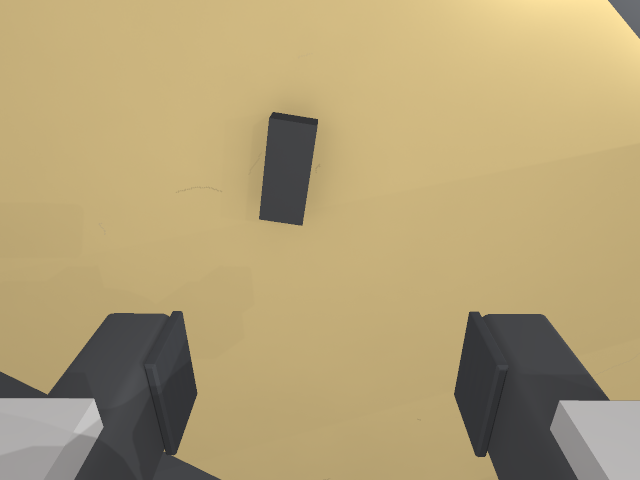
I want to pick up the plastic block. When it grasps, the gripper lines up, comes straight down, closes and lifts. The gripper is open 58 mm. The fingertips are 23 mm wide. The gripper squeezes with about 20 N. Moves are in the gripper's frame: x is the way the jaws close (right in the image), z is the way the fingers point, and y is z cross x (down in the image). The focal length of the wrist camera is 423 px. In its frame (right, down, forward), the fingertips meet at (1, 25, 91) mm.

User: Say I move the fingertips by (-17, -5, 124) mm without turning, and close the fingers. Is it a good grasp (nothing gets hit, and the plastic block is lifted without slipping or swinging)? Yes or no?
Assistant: Yes

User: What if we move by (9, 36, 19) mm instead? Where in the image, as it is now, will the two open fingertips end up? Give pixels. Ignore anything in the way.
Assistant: (258, 403) and (456, 404)

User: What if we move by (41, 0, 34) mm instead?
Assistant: (368, 273) and (572, 273)
